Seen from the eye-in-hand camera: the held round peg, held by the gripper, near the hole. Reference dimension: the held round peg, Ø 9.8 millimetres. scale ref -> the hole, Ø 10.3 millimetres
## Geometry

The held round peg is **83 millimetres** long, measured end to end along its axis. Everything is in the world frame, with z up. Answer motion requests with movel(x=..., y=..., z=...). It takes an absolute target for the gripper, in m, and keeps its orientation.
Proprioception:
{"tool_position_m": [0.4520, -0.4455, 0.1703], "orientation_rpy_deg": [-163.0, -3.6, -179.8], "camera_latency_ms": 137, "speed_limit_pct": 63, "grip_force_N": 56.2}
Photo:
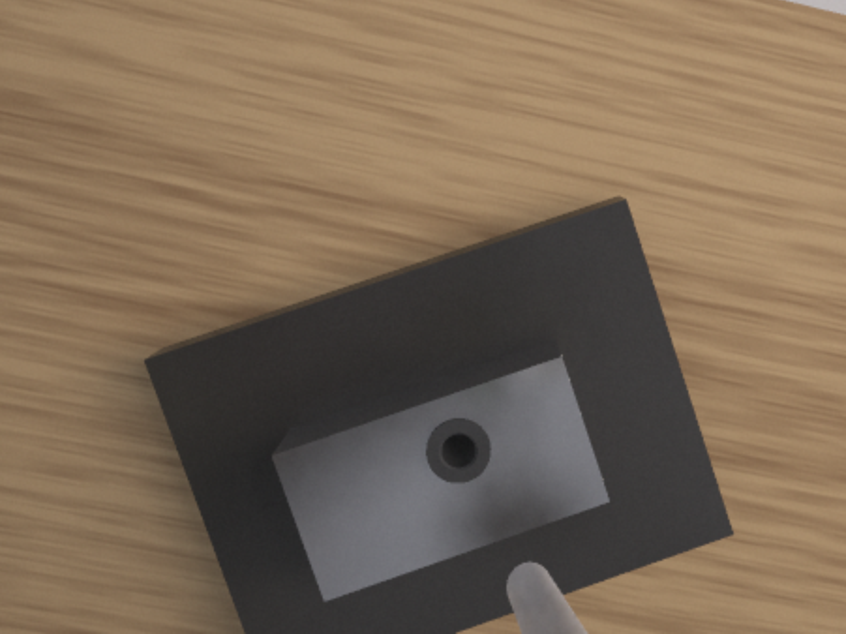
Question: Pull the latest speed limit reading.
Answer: 63%
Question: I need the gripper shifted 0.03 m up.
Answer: movel(x=0.4520, y=-0.4455, z=0.2003)
